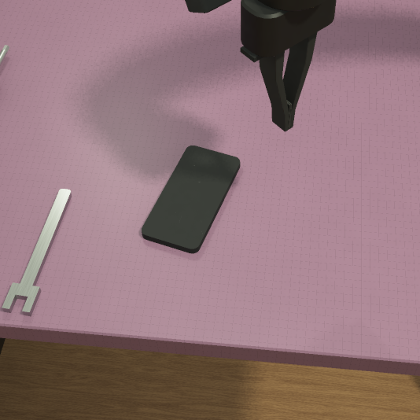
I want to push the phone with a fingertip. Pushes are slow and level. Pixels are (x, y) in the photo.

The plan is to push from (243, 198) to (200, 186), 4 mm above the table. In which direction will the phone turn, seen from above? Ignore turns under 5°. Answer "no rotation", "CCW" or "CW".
CCW
